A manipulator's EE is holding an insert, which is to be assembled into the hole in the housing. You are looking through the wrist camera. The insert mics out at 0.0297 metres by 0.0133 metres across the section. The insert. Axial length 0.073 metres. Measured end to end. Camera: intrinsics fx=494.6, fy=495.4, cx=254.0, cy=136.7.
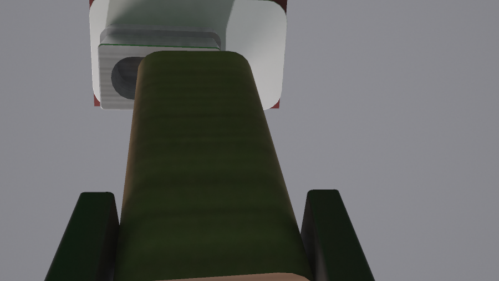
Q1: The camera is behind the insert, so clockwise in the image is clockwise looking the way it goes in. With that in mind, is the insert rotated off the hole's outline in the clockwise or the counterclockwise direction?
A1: It's rotated off in the counterclockwise direction.
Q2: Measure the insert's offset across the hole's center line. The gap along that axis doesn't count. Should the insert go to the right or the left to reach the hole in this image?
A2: The left
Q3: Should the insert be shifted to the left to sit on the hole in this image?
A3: Yes
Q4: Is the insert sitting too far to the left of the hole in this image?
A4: No
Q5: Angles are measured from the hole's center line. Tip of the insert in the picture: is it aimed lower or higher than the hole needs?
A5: higher
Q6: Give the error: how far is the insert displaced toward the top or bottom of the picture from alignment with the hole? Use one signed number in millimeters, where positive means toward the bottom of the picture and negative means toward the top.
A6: -6 mm
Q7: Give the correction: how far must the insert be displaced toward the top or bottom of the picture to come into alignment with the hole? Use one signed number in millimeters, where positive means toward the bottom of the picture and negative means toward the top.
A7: +6 mm
